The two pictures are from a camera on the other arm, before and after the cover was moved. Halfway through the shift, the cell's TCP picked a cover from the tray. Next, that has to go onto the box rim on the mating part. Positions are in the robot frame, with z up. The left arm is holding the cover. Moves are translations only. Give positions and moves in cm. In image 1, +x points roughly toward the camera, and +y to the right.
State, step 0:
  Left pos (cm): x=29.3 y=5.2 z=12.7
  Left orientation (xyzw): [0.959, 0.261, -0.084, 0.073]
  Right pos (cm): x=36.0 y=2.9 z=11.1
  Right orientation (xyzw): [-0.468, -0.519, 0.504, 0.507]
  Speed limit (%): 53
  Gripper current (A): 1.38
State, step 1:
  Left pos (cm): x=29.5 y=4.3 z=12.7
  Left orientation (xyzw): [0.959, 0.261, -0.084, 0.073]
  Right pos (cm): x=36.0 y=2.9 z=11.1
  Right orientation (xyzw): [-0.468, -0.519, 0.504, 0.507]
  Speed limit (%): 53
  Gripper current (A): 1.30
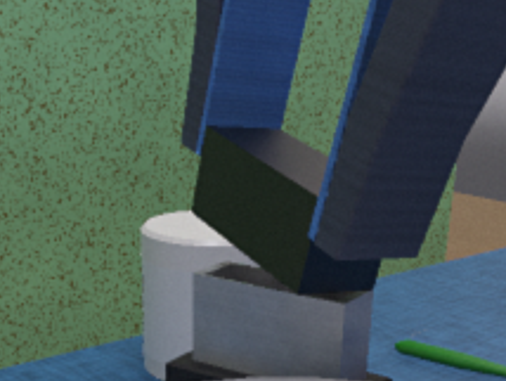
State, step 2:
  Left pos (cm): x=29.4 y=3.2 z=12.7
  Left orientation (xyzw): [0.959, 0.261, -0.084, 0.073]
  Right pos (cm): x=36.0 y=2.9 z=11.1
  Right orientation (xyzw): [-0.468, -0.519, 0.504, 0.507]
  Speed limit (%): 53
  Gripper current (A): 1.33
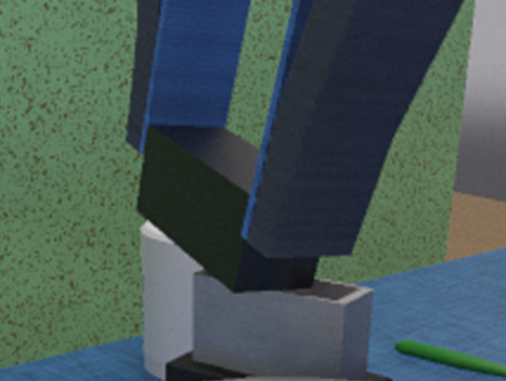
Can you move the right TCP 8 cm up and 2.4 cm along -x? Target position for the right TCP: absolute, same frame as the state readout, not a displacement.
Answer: x=33.6 y=2.9 z=19.1
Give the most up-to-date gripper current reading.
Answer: 1.33 A
